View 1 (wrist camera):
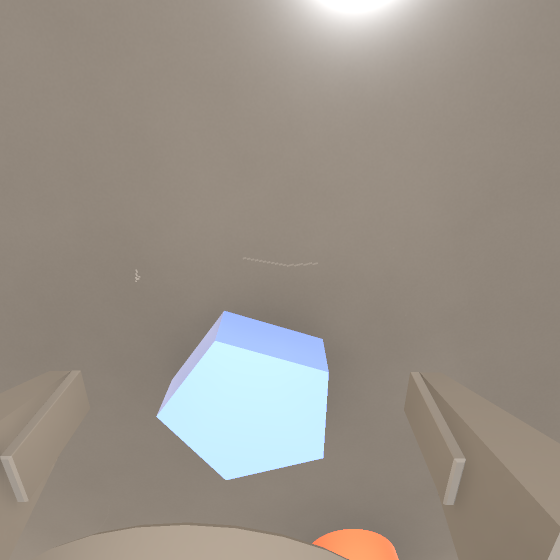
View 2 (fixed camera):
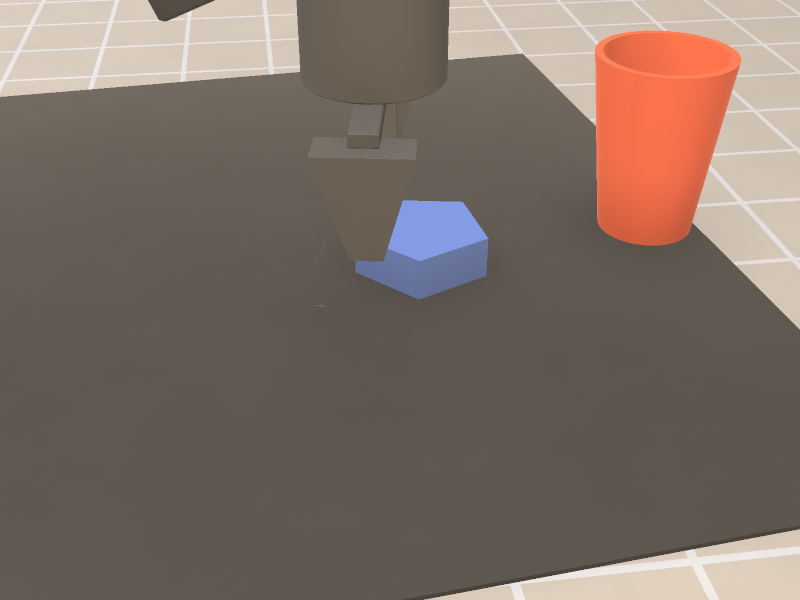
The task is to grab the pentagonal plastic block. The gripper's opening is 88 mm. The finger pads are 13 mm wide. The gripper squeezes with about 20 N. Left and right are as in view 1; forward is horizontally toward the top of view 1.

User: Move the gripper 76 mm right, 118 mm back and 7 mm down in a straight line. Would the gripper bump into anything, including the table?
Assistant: Yes
